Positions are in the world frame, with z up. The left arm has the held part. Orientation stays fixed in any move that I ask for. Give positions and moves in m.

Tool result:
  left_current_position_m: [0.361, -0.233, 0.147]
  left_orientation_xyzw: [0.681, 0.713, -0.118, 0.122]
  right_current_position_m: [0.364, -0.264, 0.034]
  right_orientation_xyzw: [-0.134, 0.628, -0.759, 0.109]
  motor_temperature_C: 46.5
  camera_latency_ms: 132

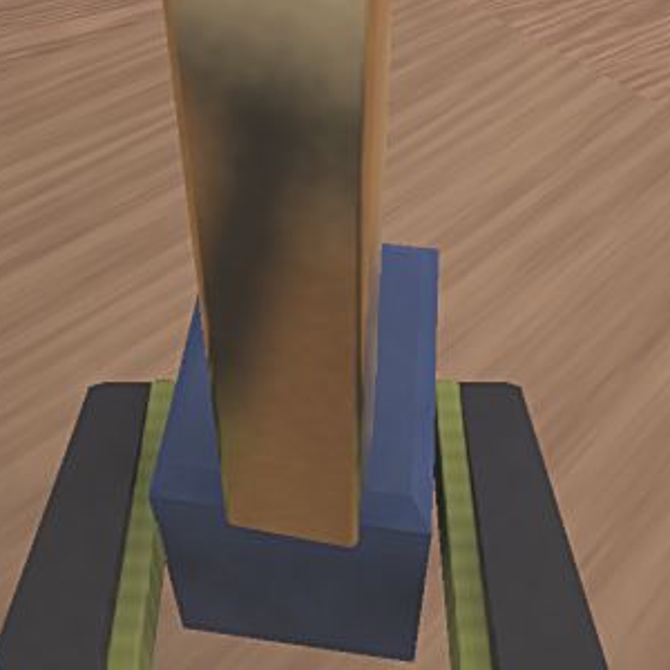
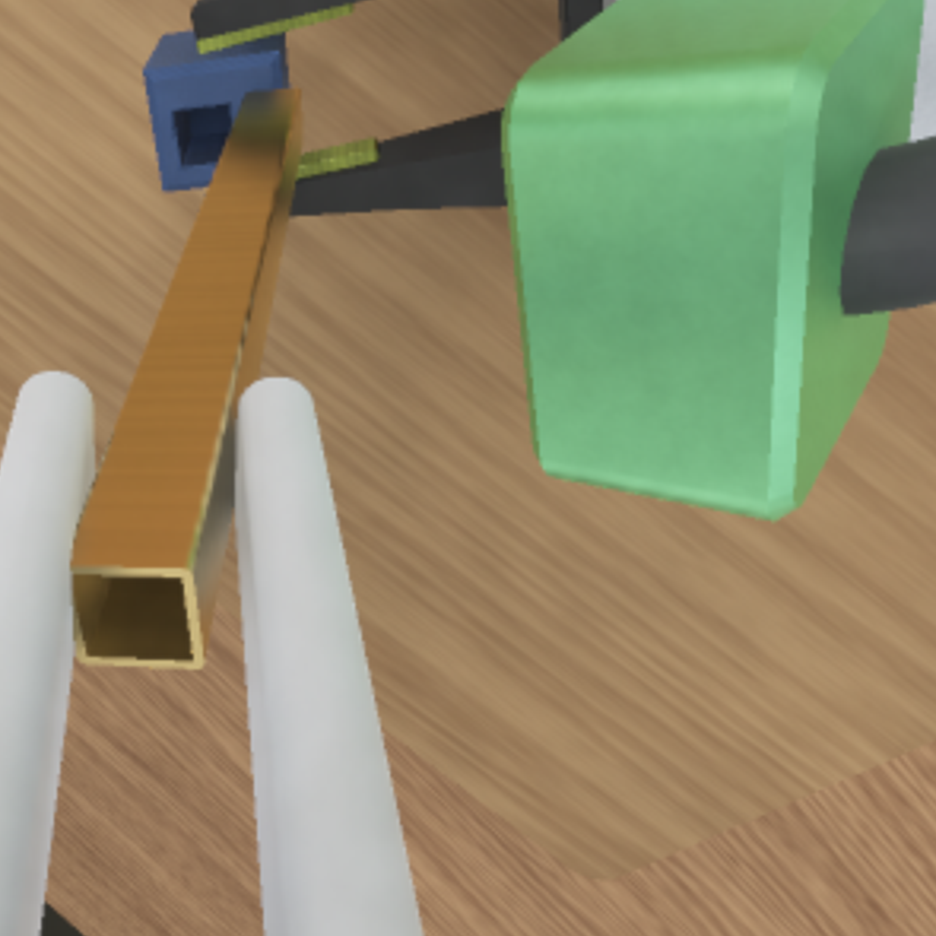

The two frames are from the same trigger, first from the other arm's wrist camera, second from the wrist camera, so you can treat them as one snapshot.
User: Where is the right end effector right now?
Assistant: [0.364, -0.264, 0.034]
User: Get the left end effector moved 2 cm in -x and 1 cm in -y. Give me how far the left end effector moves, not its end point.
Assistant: [-0.020, -0.010, 0.000]
